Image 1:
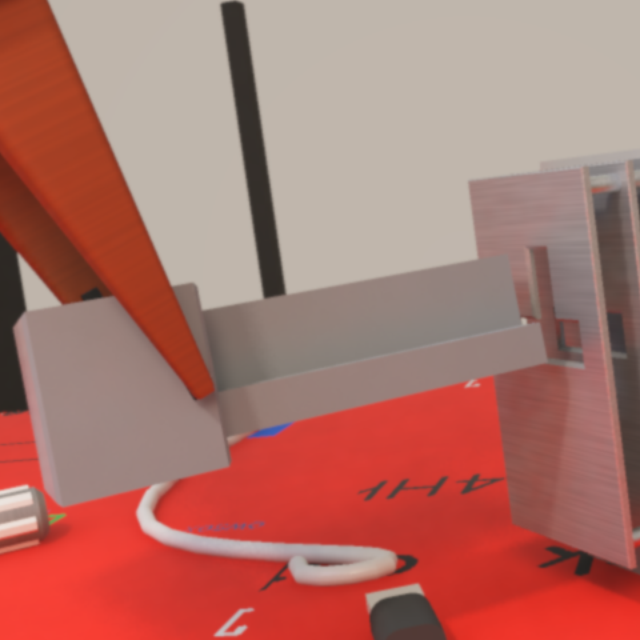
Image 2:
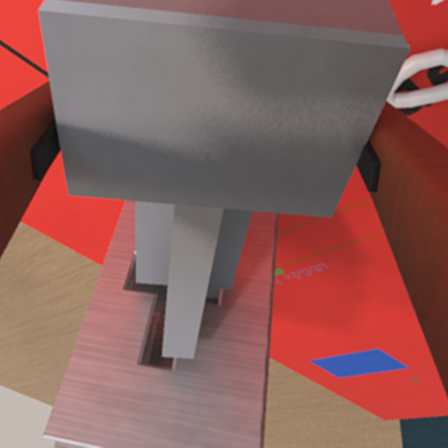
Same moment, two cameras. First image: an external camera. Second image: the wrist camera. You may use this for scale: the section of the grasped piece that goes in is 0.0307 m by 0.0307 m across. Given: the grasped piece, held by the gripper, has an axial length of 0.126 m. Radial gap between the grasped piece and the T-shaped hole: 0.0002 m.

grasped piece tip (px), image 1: (511, 309)
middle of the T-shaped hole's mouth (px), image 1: (542, 305)
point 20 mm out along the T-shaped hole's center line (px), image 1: (480, 318)
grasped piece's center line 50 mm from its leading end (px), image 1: (341, 345)
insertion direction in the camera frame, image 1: [0.86, -0.16, 0.49]
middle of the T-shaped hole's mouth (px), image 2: (168, 308)
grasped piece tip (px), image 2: (182, 301)
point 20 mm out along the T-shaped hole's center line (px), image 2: (165, 280)
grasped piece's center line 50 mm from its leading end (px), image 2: (194, 214)
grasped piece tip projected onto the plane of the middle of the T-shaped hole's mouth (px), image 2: (183, 311)
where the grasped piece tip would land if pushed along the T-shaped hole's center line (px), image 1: (533, 305)
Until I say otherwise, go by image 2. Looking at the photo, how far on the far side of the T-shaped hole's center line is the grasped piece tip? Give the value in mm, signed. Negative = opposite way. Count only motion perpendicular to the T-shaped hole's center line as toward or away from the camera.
-1.4
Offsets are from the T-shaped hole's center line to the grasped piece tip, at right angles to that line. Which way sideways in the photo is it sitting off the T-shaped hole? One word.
right
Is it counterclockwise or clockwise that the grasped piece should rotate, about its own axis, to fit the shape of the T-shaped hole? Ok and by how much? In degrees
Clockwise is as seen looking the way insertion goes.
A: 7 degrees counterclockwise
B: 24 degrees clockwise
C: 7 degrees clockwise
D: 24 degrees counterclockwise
C
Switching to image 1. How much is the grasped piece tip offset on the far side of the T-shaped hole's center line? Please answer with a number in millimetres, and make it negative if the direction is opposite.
+4.8
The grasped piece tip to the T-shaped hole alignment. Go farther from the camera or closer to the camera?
closer
